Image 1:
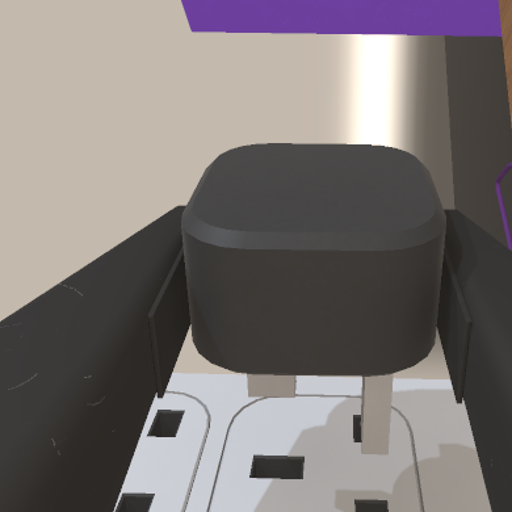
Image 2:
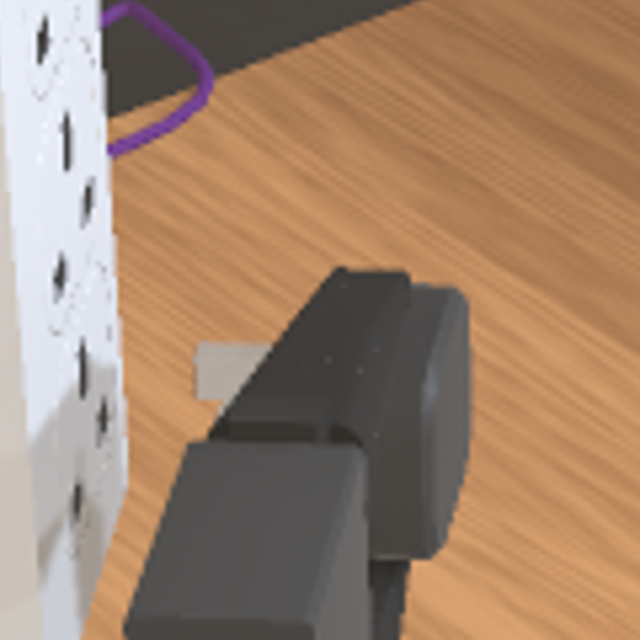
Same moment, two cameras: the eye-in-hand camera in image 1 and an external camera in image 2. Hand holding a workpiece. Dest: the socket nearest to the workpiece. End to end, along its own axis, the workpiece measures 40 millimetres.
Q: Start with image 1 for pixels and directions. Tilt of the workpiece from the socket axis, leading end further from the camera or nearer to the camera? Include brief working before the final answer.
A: If it were straight, the workpiece would be seen about 53° from end-on
It's seen about 49° from end-on
Its back end leans 53 - 49 = 4° nearer to the camera, so its leading end points further from the camera
So: Further
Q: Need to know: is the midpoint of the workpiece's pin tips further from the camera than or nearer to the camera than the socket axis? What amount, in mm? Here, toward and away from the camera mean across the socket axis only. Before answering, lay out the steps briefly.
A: Image 1: leading end at (315, 392), socket at (318, 468)
Image 2: leading end at (198, 410), socket at (86, 409)
Let g be the gap along the axis, d the offset away from image 1's camera, and s the offset to the right in image 1
s ≈ -0.5 mm
In image 1 it looks 12.1 mm out along the axis: 0.73 g + 0.69 d = 12.1
In image 2 it looks 17.0 mm out along the axis: 0.98 g + 0.15 d + 0.11 s = 17.0
Solving: g = 17.6 mm, d = -1.0 mm
So: Nearer, 1.0 mm
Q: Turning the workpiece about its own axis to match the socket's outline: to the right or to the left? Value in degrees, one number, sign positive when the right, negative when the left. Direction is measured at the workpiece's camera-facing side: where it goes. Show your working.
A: Across its leading end, its midline runs from (249, 391) to (381, 393)
Matched to the socket, that would run from (249, 390) to (382, 393)
So it's rolled about 1° to the right
So: -1
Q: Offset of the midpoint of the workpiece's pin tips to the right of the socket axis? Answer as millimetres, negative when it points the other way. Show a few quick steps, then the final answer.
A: Leading end at (315, 392), socket at (318, 468)
Gap along the axis ≈ 17.5 mm
Pushed straight in, it lands at (315, 471)
Its miss has a component of 2.7 px to the left
Scale that way ≈ 5.43 px/mm
Offset = 2.7 / 5.43 = 0.5 mm
So: -0.5
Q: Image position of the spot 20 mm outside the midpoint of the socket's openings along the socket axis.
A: (318, 377)
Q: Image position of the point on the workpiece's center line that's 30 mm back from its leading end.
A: (315, 239)
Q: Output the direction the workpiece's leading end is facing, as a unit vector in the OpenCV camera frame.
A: [-0.01, 0.91, 0.41]
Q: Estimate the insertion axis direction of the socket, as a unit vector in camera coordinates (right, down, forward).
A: [-0.01, 0.94, 0.34]
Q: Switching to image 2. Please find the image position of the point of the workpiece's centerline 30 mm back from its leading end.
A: (390, 419)
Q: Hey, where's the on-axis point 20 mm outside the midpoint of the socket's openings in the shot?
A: (216, 410)
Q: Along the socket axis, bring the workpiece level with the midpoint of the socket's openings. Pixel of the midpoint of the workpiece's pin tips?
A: (85, 409)
